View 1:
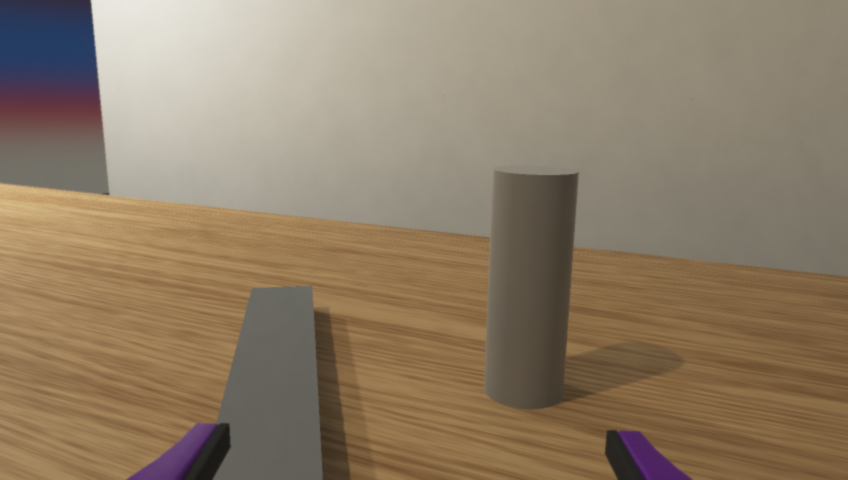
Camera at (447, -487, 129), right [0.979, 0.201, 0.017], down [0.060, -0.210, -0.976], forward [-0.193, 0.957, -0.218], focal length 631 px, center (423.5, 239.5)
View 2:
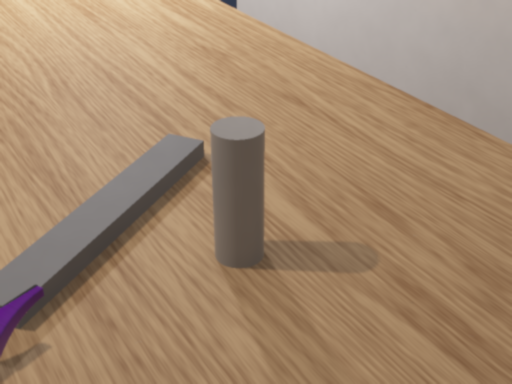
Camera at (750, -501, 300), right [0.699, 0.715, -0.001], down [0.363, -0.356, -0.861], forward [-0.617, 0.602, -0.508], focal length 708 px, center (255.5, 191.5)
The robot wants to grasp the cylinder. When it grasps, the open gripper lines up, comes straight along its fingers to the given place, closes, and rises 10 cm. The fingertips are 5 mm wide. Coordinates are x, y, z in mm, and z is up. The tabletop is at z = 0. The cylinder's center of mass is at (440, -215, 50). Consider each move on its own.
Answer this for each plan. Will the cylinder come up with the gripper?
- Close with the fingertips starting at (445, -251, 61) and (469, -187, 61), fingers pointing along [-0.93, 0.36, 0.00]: No.
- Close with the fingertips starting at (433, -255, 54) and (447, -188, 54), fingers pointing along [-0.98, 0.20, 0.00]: Yes.
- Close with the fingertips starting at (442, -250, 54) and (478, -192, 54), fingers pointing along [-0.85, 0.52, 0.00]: No.
